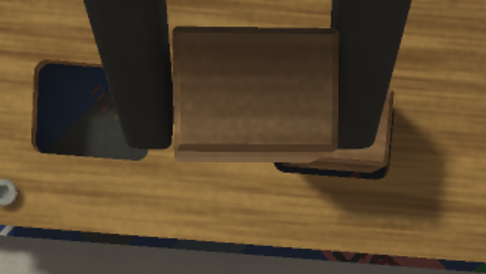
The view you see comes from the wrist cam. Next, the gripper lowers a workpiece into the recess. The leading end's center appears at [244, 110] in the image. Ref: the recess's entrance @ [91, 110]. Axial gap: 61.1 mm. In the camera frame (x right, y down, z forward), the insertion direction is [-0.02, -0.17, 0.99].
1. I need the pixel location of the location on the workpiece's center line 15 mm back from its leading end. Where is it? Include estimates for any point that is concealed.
[252, 96]

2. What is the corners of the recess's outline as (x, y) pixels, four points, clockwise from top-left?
[34, 58], [153, 68], [148, 161], [30, 152]

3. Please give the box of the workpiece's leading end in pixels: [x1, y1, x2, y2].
[178, 62, 308, 157]

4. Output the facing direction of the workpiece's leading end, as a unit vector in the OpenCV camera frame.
[-0.08, -0.17, 0.98]

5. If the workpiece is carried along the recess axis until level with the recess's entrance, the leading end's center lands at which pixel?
[244, 147]

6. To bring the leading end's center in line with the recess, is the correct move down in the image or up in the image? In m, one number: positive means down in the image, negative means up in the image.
-0.006

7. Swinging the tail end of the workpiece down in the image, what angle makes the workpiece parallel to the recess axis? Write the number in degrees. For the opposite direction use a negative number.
0

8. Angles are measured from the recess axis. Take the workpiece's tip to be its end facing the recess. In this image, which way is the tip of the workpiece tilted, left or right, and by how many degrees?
Left, 3 degrees

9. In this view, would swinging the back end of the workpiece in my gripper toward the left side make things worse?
No

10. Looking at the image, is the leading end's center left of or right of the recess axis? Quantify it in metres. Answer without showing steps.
0.026 m right

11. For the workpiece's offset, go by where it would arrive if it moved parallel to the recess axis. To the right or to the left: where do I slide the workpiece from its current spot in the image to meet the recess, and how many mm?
To the left, 26 mm

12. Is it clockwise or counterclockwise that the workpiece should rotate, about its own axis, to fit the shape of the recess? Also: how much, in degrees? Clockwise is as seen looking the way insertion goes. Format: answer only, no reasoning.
4° clockwise

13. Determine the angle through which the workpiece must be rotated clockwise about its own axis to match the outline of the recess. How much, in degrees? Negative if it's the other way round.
4
